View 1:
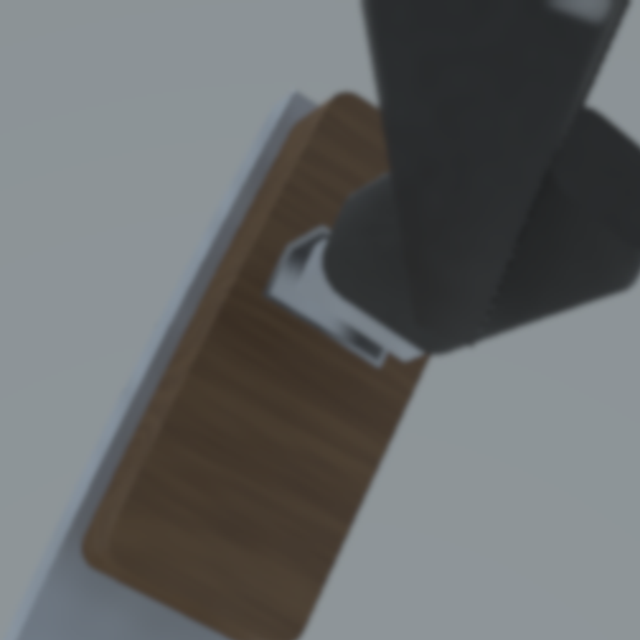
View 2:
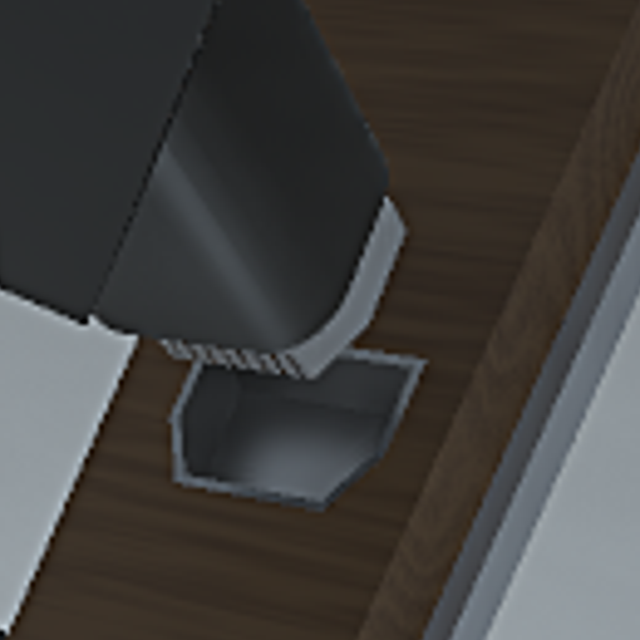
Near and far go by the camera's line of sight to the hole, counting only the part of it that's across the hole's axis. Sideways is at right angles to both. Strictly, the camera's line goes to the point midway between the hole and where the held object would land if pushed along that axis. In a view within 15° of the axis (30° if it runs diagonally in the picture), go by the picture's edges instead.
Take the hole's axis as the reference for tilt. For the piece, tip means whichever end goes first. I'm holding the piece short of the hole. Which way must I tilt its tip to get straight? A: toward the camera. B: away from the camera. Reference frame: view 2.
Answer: A
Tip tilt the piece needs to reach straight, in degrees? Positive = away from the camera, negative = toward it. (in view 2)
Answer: -2°
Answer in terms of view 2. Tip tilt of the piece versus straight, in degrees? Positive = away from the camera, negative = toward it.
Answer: +2°
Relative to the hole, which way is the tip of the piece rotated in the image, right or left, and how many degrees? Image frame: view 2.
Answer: Right, 5 degrees
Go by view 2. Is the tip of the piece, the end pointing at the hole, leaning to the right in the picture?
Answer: Yes
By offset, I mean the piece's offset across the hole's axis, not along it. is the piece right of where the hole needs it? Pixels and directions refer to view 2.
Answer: yes
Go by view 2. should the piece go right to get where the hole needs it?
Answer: no
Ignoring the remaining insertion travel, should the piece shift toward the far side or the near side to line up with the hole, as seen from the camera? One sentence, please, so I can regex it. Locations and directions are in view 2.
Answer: It should shift toward the near side.
